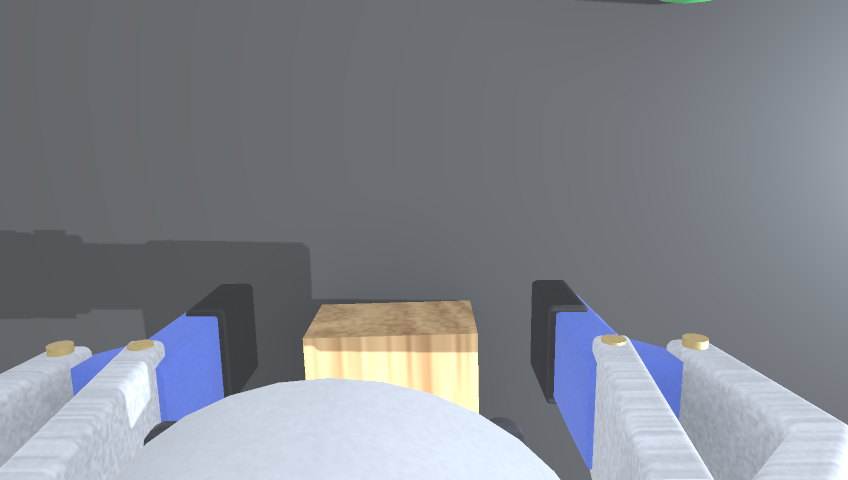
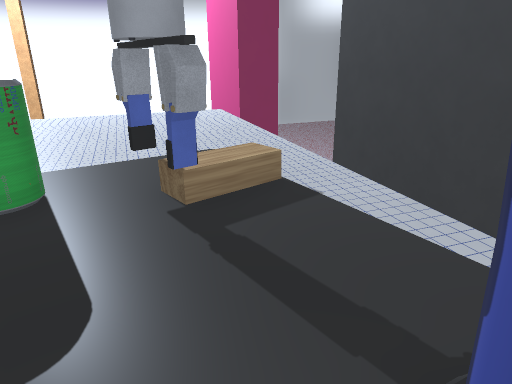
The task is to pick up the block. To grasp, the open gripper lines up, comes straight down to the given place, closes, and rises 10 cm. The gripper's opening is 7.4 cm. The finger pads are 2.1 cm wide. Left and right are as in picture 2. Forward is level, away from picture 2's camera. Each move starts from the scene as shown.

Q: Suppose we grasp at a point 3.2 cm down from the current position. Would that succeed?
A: Yes

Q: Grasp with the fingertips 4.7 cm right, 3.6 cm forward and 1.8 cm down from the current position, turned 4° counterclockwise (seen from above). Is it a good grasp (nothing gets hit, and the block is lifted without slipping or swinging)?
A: Yes.

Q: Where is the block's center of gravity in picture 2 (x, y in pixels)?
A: (223, 169)

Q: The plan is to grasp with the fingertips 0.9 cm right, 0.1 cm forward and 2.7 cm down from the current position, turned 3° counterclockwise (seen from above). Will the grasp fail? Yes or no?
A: No

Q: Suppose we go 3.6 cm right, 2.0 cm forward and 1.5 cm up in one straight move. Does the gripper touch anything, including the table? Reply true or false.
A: false

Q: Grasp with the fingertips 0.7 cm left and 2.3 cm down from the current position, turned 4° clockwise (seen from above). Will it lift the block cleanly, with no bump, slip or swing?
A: No.

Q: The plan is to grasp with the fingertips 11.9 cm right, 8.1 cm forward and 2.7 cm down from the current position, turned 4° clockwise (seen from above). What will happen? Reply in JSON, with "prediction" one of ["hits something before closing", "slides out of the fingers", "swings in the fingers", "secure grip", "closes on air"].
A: {"prediction": "closes on air"}

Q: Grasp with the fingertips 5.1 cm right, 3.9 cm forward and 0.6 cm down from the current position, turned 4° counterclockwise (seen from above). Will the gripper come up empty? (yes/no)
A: yes

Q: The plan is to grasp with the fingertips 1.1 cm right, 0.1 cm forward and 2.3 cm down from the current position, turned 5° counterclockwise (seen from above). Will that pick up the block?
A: Yes.

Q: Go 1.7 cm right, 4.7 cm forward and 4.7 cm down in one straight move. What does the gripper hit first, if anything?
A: The block

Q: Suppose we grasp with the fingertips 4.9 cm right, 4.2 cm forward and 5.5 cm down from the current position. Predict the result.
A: A finger hits the table on the way in.

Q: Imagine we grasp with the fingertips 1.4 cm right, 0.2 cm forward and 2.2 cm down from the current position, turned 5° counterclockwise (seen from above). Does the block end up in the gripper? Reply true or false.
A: true

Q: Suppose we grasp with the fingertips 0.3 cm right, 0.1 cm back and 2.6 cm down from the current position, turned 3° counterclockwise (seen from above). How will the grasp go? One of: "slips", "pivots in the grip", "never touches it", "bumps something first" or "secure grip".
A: secure grip
